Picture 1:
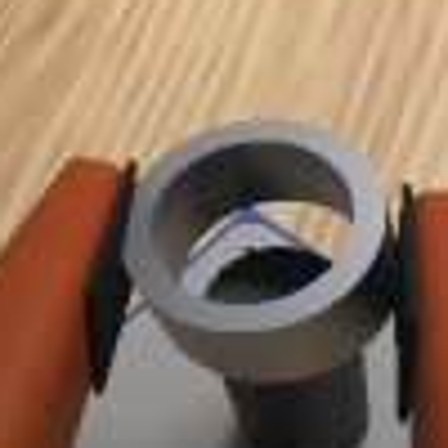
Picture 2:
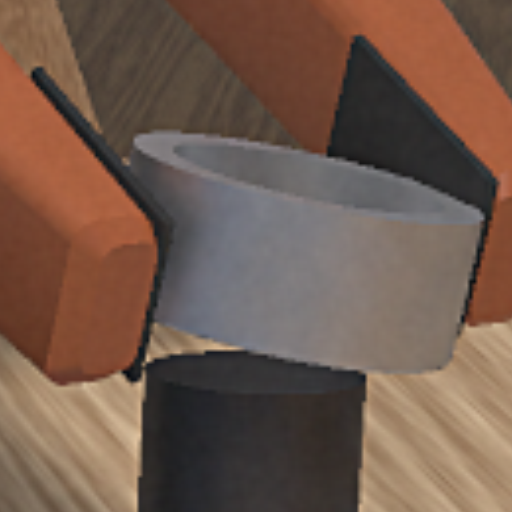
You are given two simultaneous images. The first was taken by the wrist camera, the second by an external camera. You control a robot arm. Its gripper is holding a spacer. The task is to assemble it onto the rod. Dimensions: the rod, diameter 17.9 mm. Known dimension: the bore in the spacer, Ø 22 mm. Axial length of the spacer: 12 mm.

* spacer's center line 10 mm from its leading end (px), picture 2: [303, 205]
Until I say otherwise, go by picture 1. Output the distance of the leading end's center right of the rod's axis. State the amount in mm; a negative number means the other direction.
0.5
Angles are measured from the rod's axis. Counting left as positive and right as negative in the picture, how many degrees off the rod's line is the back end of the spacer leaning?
7°
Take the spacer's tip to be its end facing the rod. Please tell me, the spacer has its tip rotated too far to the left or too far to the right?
Too far to the right.
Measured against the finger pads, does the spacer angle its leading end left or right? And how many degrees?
right, 12°
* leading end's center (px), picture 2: [276, 325]
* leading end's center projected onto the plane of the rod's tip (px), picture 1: [280, 292]
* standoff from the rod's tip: 4.3 mm
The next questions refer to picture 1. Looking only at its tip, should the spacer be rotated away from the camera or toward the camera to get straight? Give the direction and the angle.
Away from the camera, 6°
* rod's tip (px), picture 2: [255, 372]
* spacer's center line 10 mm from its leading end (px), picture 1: [255, 230]
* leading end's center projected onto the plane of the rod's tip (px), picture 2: [273, 378]
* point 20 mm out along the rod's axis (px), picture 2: [269, 128]
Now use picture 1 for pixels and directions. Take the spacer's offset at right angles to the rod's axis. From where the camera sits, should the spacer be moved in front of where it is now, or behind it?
in front
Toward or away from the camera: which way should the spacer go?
Toward the camera
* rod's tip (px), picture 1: [280, 311]
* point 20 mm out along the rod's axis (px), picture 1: [262, 232]
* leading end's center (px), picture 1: [276, 276]
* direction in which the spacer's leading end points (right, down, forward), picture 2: [-0.24, 0.96, 0.14]
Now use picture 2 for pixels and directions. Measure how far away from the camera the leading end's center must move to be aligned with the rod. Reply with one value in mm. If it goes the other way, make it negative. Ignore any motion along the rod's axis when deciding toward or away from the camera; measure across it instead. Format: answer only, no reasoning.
2.1
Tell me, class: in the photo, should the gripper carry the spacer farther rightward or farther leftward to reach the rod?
It should carry it farther leftward.
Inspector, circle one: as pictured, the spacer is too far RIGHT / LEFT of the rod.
Right
